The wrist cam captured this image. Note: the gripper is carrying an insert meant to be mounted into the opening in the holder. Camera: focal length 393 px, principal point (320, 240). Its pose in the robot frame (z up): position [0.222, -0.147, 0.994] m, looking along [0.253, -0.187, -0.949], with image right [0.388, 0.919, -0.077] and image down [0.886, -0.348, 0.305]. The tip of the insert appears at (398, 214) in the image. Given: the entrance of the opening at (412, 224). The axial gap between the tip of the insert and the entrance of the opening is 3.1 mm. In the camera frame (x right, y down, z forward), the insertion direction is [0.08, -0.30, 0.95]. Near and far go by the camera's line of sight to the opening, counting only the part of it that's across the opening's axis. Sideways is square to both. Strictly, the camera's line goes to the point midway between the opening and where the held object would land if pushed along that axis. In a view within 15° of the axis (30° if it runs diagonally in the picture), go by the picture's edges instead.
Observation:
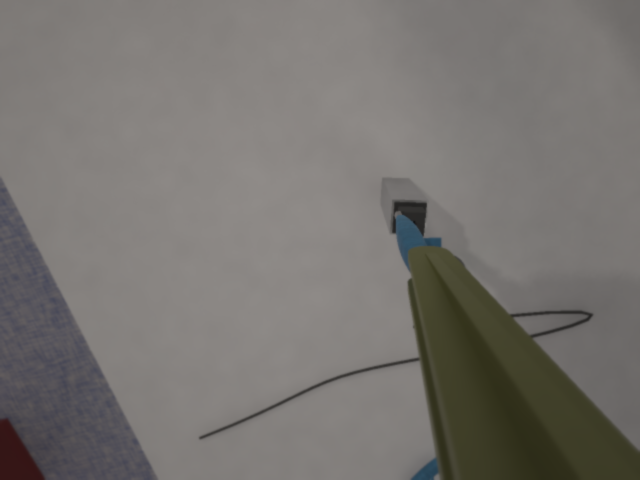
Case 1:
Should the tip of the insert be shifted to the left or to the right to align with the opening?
right
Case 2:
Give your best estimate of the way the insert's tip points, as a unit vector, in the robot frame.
[-0.01, 0.01, -1.00]
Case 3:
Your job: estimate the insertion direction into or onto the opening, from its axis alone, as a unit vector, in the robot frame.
[0.00, 0.00, -1.00]
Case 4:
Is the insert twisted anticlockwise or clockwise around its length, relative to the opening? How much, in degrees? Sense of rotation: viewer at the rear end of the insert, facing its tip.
Can't tell exactly from this view: somewhere between 17° clockwise and 18° anticlockwise. I'd look again from closer, or from another side.
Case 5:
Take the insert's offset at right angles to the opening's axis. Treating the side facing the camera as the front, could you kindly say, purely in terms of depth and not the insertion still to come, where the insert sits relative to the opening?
In front of it
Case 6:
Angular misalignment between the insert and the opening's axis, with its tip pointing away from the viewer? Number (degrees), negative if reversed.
-1
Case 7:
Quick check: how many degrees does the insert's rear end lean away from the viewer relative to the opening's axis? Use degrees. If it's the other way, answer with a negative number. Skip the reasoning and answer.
1
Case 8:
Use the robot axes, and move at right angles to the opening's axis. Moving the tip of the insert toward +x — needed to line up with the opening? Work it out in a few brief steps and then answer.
Move to the right ≈ 3.9 mm, along [-0.11, 0.99, 0.00]
Move away from the viewer ≈ 8.5 mm, along [0.99, 0.11, 0.00]
x: 3.9 × -0.11 + 8.5 × 0.99 = 8.0 mm
=> yes
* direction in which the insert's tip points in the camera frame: [0.08, -0.32, 0.95]
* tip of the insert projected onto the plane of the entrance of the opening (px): (397, 212)
